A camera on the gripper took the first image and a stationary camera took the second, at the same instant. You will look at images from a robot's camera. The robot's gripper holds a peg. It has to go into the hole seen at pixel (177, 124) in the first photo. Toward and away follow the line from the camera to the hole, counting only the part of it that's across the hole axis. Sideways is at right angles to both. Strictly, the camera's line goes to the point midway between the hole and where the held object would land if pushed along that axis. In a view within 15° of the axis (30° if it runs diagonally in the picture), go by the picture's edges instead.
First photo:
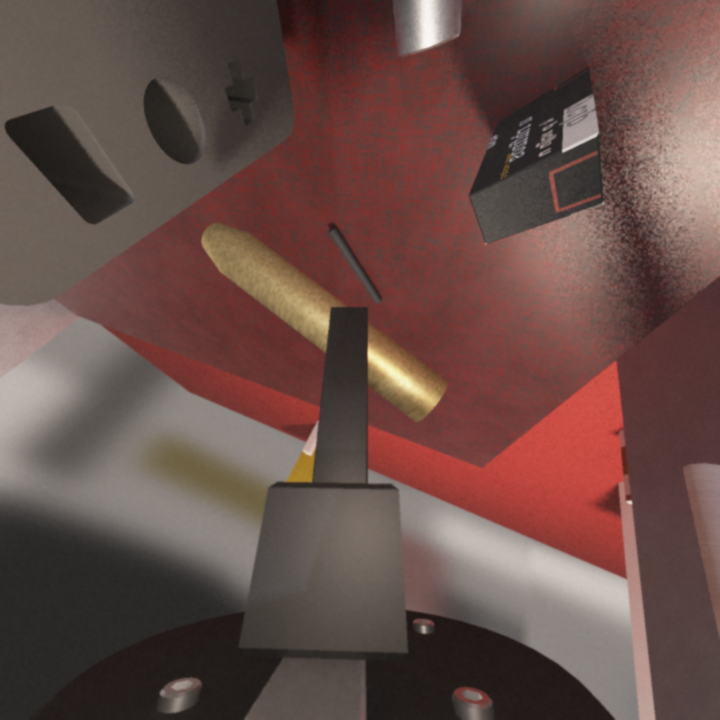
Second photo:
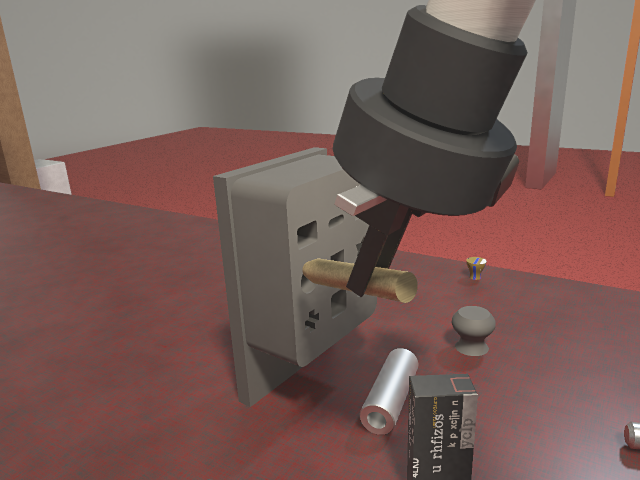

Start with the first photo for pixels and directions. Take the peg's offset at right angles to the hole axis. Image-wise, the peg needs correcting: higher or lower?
Higher

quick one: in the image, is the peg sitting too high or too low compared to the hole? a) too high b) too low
b

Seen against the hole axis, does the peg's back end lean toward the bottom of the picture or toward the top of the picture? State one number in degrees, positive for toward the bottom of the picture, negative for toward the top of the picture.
20

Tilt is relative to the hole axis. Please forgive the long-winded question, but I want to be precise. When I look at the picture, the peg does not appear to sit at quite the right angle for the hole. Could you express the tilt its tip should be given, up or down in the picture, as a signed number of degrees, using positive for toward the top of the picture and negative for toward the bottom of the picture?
-20°

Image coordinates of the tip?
(215, 238)

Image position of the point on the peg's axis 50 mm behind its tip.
(328, 323)

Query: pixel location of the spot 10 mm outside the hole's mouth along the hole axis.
(201, 128)

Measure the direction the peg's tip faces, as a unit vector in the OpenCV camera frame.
[-0.79, -0.60, 0.08]

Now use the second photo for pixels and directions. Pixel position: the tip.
(309, 269)

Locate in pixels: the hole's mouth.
(309, 279)

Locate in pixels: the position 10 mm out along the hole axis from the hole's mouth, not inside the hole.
(320, 282)

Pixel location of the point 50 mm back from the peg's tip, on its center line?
(356, 278)

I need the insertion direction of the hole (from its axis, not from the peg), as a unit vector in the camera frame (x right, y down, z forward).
[-0.80, -0.18, 0.56]

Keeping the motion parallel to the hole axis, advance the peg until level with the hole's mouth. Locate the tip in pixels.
(287, 264)

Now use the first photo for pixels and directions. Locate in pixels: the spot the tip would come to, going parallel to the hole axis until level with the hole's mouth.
(174, 226)

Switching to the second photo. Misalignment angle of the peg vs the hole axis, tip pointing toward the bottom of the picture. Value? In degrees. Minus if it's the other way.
2

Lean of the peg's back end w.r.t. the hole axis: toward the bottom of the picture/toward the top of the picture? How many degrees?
Up, 2°
